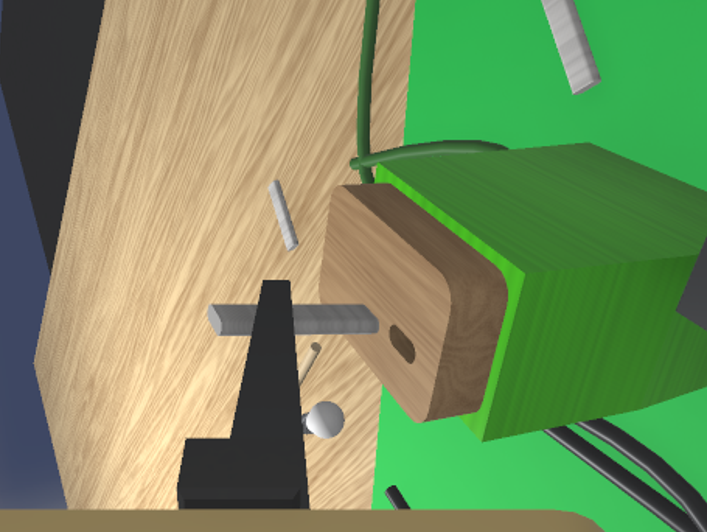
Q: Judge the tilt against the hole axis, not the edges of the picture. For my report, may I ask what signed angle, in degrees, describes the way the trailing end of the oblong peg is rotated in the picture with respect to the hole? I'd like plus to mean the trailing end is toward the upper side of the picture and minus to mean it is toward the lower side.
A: +6°
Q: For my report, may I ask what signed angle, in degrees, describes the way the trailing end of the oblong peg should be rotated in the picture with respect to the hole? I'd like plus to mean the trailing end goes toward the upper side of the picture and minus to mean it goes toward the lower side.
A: -6°
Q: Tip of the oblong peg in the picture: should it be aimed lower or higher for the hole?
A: higher
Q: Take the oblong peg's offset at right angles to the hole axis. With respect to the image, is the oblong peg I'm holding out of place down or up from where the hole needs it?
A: up
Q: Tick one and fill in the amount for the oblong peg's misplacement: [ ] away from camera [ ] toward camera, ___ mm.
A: Away from camera, 10.8 mm
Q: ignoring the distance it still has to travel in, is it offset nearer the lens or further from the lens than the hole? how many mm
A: further from the lens, 10.8 mm
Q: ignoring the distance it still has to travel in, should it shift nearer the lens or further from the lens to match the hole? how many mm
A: nearer the lens, 10.8 mm
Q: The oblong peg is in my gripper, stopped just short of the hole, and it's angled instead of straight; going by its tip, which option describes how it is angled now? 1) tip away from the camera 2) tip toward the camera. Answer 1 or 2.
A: 1
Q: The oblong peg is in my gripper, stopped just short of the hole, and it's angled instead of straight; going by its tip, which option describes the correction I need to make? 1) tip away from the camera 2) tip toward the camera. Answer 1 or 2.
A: 2
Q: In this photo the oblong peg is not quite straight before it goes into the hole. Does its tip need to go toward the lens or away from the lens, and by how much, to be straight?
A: Toward the lens, 3°
